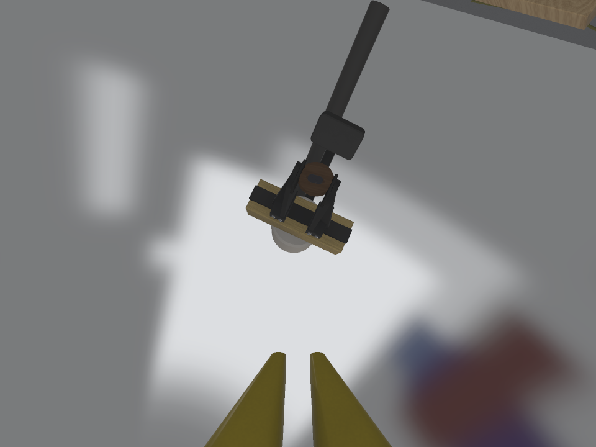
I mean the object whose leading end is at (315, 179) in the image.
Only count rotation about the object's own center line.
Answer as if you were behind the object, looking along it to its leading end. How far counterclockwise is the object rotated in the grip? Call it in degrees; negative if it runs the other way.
-11
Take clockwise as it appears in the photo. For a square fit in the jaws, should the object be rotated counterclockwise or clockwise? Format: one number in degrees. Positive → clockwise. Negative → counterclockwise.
11
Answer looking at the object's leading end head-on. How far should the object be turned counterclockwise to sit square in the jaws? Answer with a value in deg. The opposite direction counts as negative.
-11
